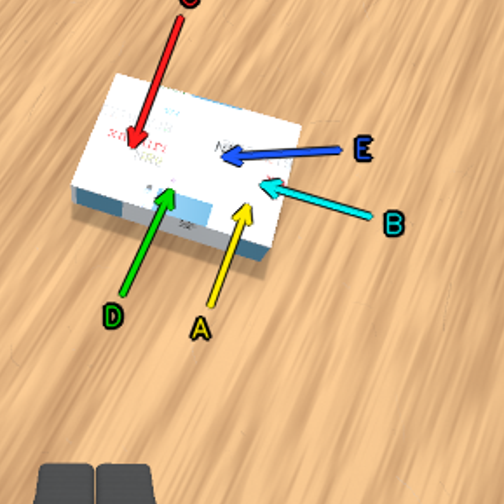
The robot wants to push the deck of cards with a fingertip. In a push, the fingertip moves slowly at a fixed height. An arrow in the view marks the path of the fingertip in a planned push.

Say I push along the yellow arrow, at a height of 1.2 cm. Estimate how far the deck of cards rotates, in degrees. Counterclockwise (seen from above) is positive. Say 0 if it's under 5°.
21
